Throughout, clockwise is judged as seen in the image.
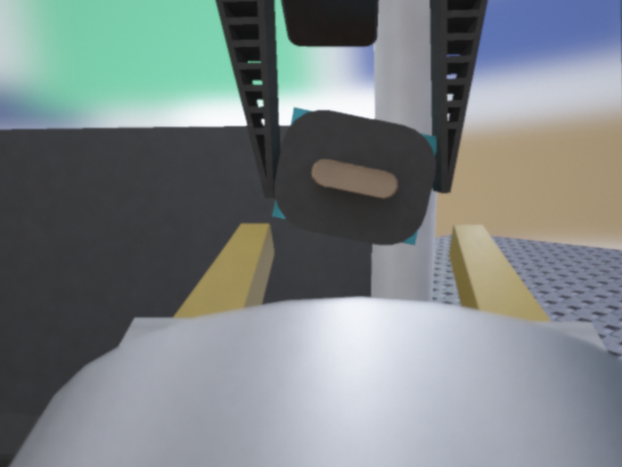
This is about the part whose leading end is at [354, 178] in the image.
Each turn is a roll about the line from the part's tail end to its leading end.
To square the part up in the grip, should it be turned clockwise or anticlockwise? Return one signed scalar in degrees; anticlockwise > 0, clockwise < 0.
13

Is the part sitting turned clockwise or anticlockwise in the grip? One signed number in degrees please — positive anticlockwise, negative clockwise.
-13
